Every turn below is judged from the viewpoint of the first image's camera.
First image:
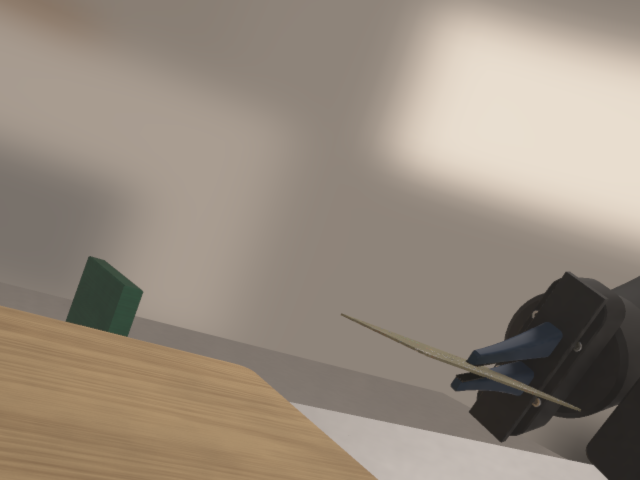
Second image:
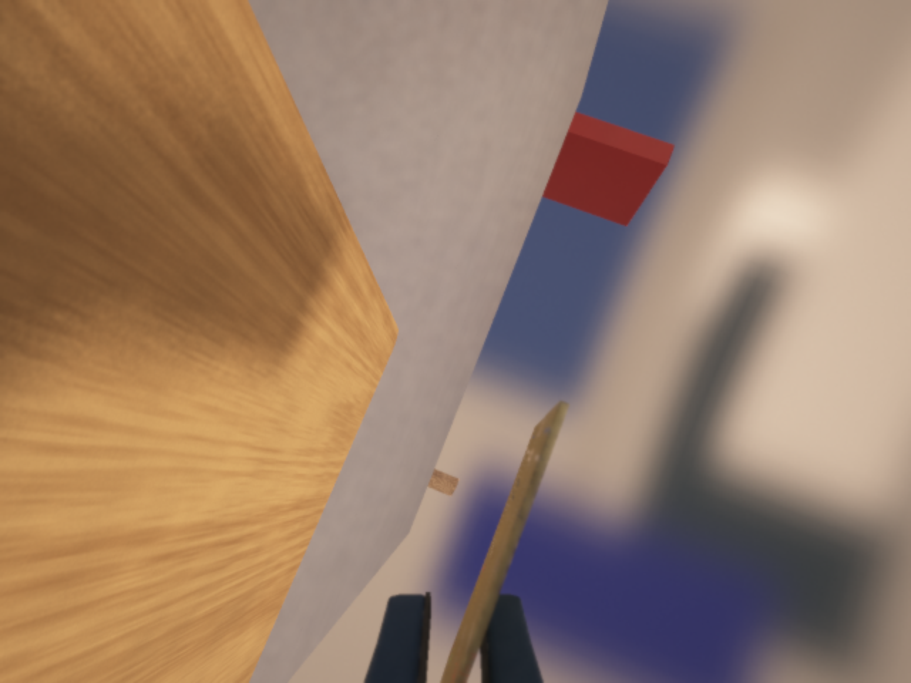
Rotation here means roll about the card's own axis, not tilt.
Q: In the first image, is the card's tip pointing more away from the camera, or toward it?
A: Toward
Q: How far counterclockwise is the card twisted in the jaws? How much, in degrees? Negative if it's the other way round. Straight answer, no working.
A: 22
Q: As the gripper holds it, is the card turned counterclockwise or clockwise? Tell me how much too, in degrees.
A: 22° counterclockwise
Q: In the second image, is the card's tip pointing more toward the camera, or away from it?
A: Away
